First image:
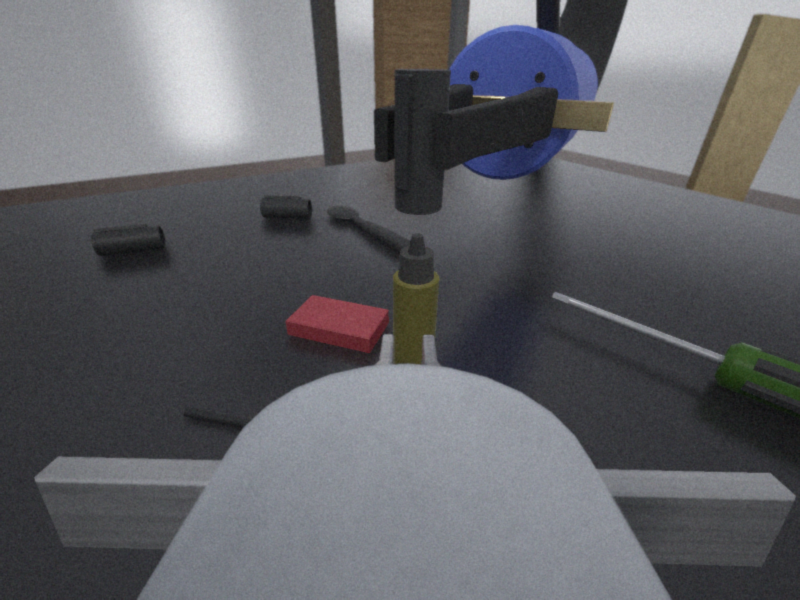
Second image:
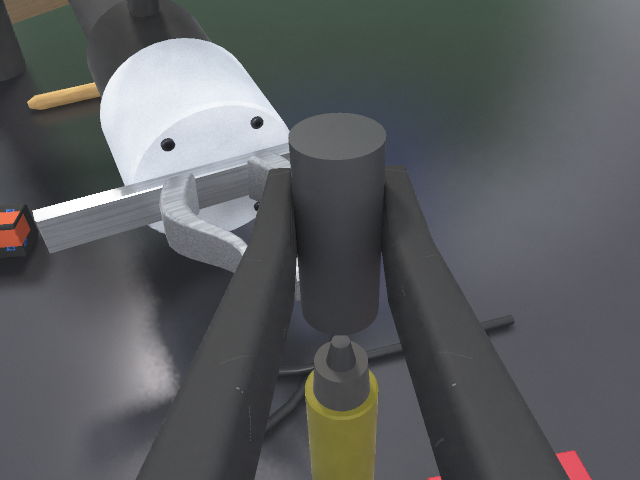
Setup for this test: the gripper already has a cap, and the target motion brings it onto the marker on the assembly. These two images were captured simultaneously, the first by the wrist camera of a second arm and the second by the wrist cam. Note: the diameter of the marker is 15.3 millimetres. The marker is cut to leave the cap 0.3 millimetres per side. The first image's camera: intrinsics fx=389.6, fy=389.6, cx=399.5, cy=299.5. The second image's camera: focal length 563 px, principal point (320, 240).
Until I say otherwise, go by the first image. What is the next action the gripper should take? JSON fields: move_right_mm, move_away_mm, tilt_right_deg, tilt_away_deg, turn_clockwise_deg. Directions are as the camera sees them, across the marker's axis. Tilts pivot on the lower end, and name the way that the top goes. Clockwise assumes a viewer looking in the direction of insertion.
{"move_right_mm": 0.1, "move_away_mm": 0.3, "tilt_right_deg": 0, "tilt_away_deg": 0, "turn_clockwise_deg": 0}
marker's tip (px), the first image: (417, 235)
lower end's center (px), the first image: (418, 207)
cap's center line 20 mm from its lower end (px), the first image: (419, 151)
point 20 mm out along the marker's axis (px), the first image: (419, 184)
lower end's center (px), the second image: (340, 307)
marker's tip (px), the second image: (340, 341)
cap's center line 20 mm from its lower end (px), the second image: (338, 240)
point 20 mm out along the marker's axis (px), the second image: (339, 281)
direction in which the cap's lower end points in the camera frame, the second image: [0.03, 0.78, 0.63]
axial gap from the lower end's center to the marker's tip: 11.6 mm
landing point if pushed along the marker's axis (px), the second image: (340, 340)
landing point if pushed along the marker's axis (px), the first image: (417, 235)
